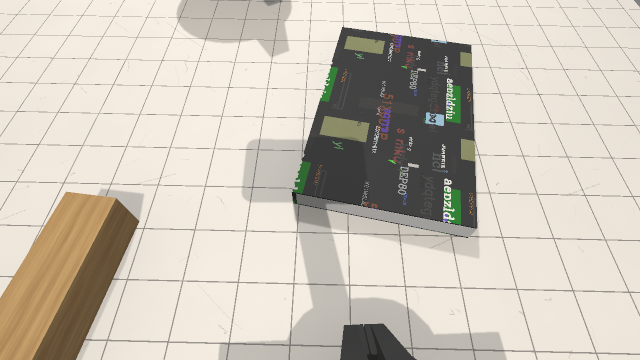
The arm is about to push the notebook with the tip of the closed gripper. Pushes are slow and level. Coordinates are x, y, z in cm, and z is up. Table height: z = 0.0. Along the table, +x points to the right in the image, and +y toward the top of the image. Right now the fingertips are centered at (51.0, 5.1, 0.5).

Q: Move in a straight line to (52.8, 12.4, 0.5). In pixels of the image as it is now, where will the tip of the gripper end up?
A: (389, 175)

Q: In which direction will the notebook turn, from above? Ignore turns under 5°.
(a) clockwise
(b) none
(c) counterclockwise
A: b

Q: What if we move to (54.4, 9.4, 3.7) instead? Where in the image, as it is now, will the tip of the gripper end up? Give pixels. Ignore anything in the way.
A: (459, 194)

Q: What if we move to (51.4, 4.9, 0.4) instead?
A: (373, 340)

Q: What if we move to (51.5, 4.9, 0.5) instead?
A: (375, 338)
